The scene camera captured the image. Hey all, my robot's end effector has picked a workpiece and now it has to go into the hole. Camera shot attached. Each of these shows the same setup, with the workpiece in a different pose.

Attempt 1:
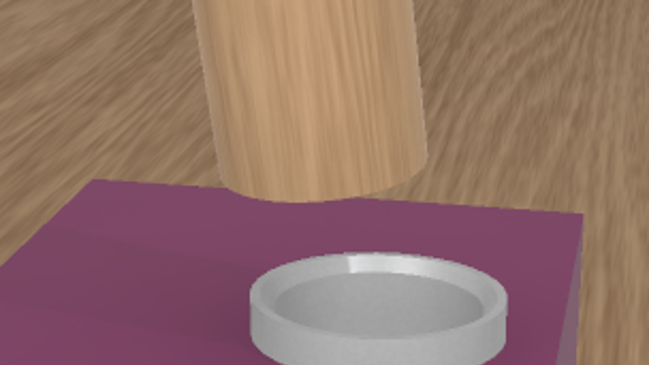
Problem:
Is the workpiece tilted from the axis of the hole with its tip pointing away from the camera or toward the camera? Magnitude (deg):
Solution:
3 degrees away

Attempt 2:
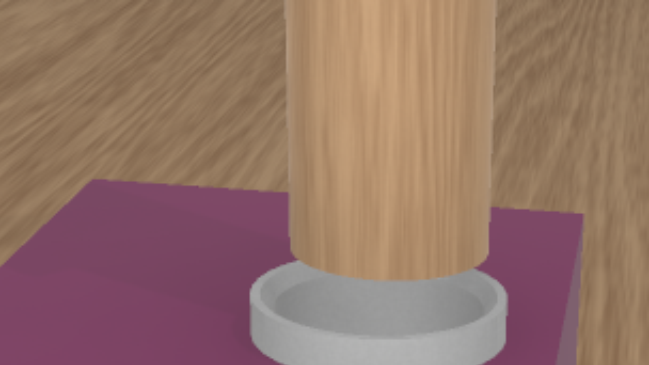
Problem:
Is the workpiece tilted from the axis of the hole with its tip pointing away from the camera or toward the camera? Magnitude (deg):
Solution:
0 degrees

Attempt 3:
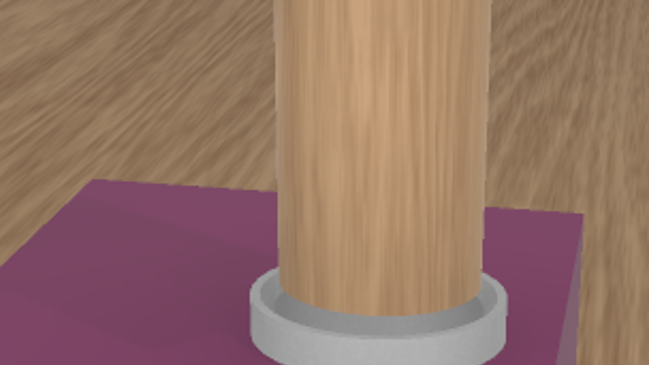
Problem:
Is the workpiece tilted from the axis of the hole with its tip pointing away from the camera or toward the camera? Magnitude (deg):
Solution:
0 degrees

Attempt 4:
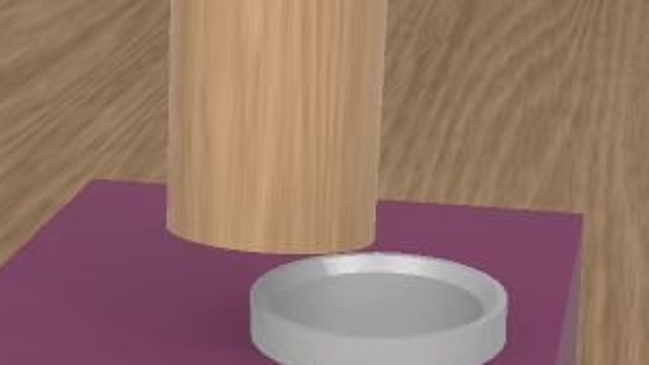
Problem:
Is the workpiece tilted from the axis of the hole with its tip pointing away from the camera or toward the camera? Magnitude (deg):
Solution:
7 degrees toward

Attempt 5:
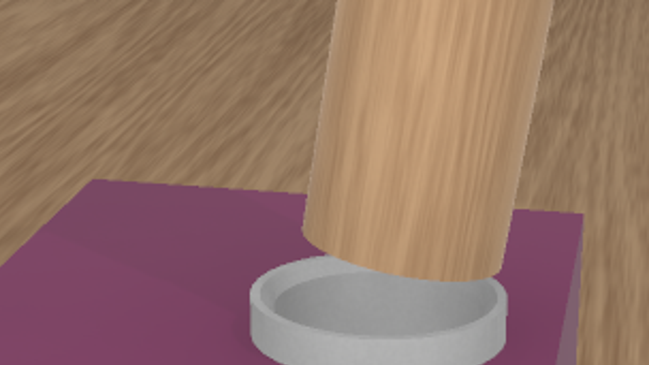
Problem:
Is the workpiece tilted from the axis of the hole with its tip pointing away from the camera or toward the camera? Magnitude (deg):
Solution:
2 degrees toward

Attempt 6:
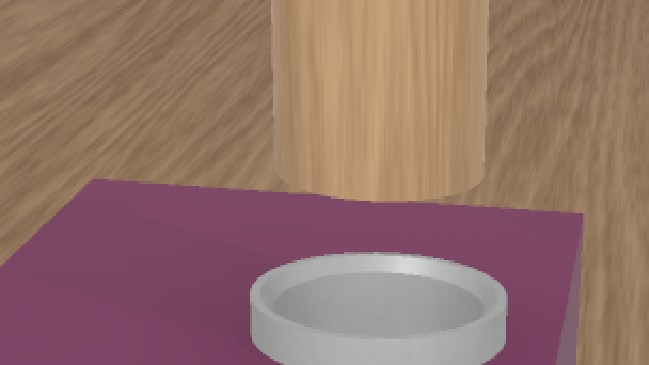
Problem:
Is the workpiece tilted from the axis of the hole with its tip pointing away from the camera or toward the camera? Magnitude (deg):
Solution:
0 degrees

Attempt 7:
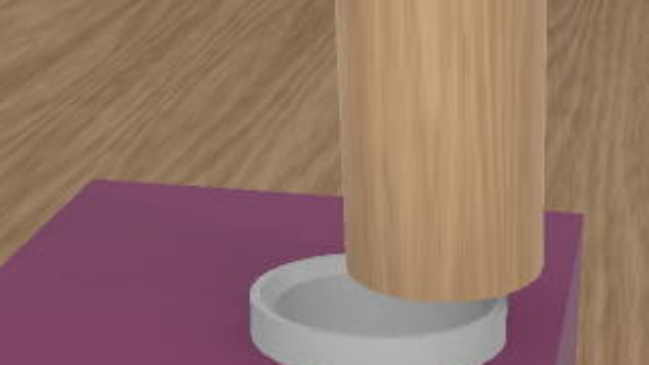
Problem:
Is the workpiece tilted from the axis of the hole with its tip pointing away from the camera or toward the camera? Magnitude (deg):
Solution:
3 degrees away

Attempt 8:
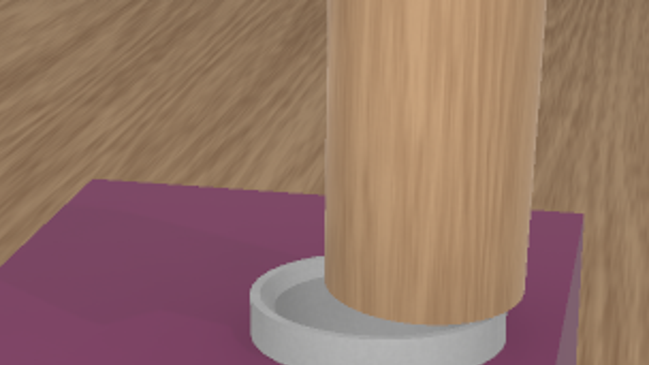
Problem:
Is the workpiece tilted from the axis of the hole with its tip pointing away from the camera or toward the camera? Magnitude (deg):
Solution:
5 degrees away
